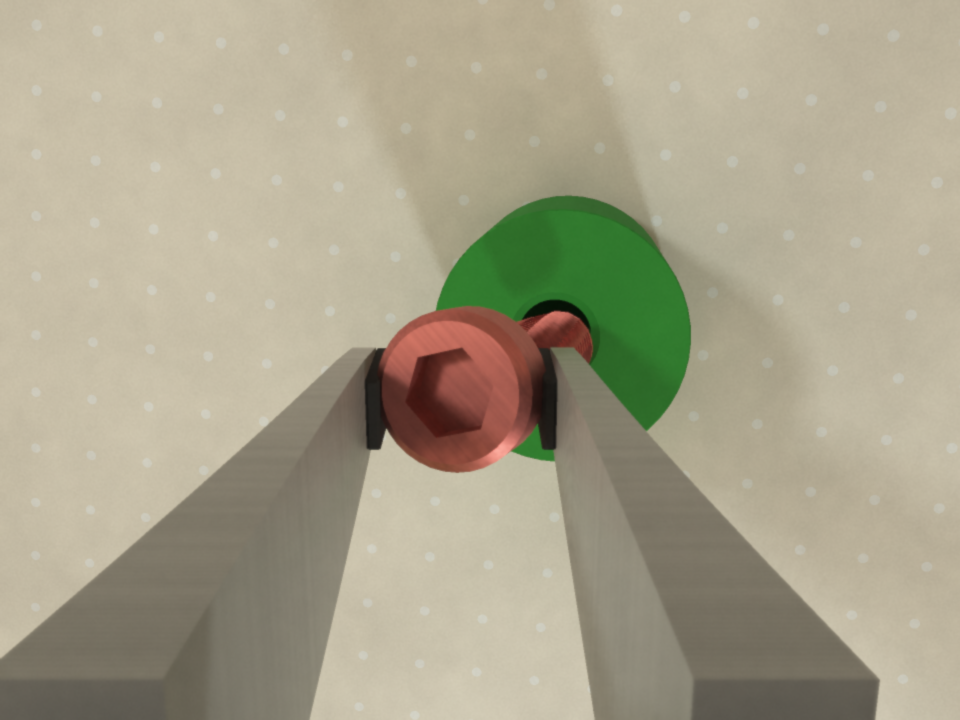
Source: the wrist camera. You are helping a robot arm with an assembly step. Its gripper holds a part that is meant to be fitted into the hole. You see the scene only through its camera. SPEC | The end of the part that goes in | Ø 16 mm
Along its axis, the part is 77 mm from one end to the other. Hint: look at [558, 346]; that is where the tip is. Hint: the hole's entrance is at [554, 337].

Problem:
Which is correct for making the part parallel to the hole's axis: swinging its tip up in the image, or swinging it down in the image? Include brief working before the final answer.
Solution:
Tip at [558, 346]
50 mm back along its center line: [497, 372]
If it were straight, that would be at [550, 403]
The difference has a component of 28.0 px up in the image
At about 5.6 px/mm, that's 28.0 / 5.6 = 5.0 mm
Its tail end leans asin(5.0 / 50) = 6° that way, so its tip points down in the image
=> Up
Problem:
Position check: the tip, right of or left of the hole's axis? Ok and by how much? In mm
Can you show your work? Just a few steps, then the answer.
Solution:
Tip at [558, 346], hole at [554, 337]
Gap along the axis ≈ 10.8 mm
Pushed straight in, it lands at [560, 337]
Its miss has a component of 5.9 px right
Scale that way ≈ 4.32 px/mm
Offset = 5.9 / 4.32 = 1.4 mm
=> Right, 1.4 mm
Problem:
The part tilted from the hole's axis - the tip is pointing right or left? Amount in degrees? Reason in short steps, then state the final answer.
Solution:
Tip at [558, 346]
50 mm back along its center line: [497, 372]
If it were straight, that would be at [550, 403]
The difference has a component of 53.1 px left
At about 5.75 px/mm, that's 53.1 / 5.75 = 9.2 mm
Its tail end leans asin(9.2 / 50) = 11° that way, so its tip points right
=> Right, 11°
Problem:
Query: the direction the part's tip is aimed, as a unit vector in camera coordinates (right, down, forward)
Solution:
[0.29, -0.10, 0.95]
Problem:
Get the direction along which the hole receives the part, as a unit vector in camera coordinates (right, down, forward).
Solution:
[0.11, -0.21, 0.97]
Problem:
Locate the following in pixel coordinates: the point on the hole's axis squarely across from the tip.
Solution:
[552, 346]
